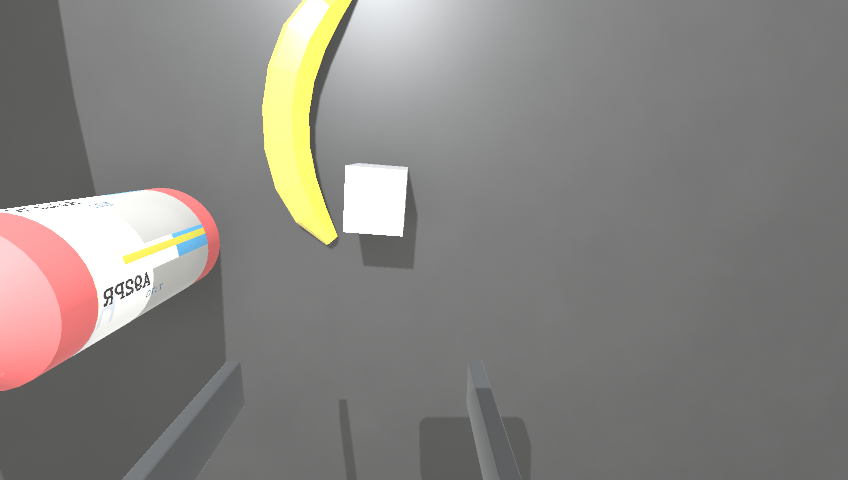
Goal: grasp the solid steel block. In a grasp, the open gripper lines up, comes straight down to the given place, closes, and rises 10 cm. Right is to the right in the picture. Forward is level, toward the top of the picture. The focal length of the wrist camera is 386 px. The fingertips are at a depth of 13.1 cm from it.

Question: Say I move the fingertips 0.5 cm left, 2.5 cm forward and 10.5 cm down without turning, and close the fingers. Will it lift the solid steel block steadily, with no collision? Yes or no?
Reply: No

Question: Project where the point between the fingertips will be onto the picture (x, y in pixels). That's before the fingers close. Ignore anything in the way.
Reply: (371, 240)

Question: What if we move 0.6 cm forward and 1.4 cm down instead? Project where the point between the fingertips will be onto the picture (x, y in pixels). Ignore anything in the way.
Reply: (361, 345)

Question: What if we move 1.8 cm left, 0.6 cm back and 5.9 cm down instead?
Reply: (336, 323)

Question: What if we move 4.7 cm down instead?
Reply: (370, 322)

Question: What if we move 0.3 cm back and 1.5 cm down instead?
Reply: (362, 364)

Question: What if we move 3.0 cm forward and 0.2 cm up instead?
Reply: (352, 299)

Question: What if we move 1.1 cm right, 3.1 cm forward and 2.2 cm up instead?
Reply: (382, 324)

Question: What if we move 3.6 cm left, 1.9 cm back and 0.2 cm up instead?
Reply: (252, 436)

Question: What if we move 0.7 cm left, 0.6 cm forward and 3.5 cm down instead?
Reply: (350, 321)
